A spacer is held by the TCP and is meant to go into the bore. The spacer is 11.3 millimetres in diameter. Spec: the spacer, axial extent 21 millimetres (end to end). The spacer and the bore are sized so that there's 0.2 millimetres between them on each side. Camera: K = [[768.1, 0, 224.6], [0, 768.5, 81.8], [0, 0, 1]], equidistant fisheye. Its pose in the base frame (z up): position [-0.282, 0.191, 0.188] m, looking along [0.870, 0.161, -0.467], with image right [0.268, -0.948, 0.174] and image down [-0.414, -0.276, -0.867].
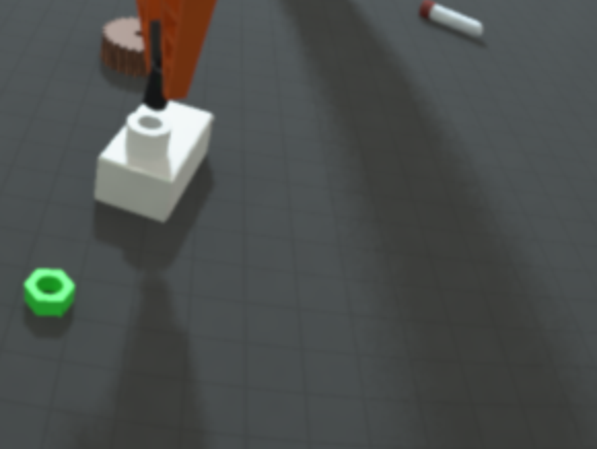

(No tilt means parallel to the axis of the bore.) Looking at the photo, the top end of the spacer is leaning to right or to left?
right
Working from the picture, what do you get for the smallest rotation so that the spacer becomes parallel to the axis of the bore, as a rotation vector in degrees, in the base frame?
[-8, 8, 0]
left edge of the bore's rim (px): (136, 120)
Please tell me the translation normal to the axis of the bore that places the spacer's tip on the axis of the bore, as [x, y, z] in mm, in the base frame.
[0.3, 1.1, 0.0]
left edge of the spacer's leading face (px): (142, 100)
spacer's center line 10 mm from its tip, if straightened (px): (158, 82)
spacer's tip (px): (155, 103)
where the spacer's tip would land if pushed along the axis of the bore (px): (152, 123)
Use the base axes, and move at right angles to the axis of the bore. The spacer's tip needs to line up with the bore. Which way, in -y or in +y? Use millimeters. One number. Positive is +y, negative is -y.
1.1
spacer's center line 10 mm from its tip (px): (160, 85)
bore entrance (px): (150, 122)
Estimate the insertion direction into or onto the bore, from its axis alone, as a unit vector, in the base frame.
[0.00, 0.00, -1.00]
